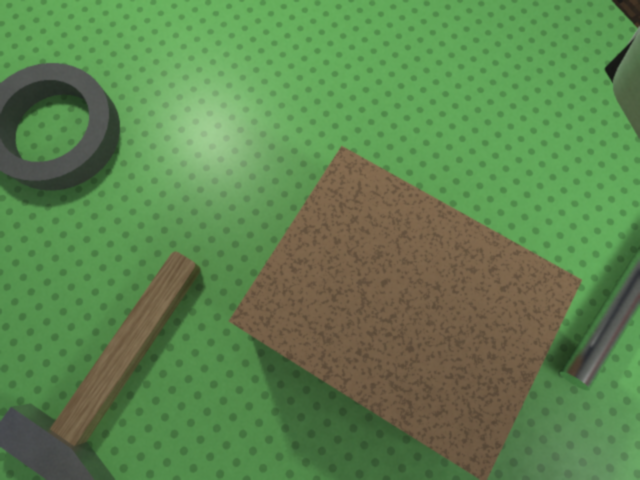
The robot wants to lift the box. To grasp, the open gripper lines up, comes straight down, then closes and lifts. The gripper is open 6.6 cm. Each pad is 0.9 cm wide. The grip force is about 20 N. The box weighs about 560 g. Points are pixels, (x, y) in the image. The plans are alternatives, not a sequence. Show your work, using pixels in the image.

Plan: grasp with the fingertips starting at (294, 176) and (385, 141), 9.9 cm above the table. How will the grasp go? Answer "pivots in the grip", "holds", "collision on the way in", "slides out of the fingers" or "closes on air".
Way in: clear.
Between the pads: nothing. They close 0.8 cm short of it.
Answer: closes on air

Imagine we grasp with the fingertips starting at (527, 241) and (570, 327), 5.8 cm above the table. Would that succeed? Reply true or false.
Way in: clear.
The fingers overlap it by 3.3 cm from their tips.
They meet a corner or a slope.
That's too steep for friction to hold.
Answer: false
